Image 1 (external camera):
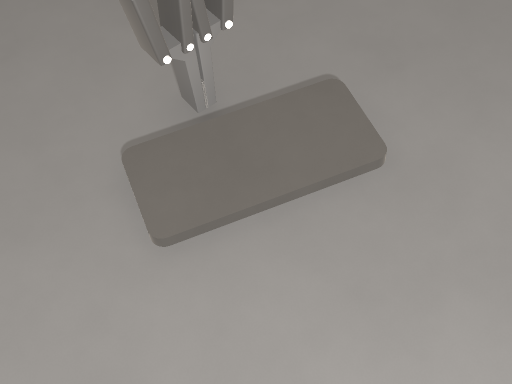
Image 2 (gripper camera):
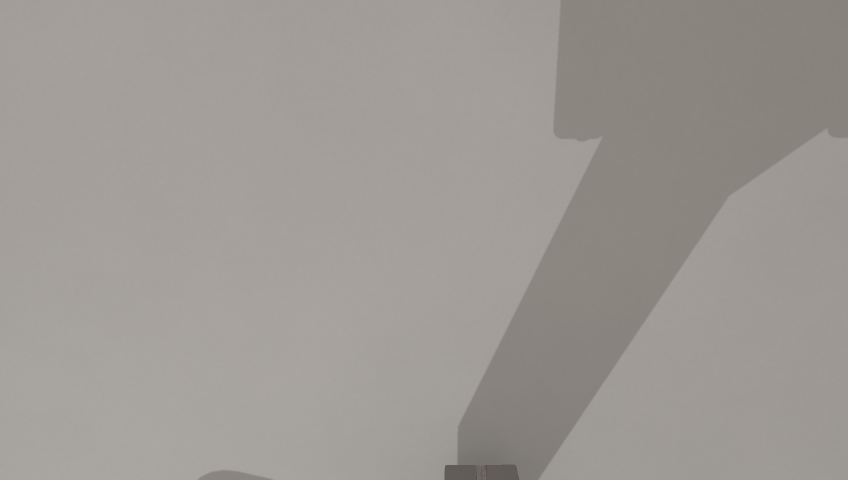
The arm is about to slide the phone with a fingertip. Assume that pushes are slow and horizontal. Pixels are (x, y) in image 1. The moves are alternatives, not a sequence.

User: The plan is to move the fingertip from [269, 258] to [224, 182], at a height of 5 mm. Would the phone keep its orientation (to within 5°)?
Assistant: No

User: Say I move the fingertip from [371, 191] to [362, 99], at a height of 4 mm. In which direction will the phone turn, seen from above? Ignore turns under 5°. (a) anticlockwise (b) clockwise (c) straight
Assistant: a

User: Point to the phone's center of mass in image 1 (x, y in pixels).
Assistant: [253, 157]

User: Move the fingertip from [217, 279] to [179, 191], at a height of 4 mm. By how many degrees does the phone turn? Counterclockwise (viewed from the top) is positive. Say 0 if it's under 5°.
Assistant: -23

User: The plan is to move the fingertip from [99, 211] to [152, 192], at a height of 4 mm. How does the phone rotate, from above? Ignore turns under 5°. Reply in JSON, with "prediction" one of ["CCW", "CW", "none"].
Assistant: {"prediction": "none"}

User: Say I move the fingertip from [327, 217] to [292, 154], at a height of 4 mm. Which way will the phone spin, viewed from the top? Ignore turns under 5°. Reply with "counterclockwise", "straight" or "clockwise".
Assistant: counterclockwise
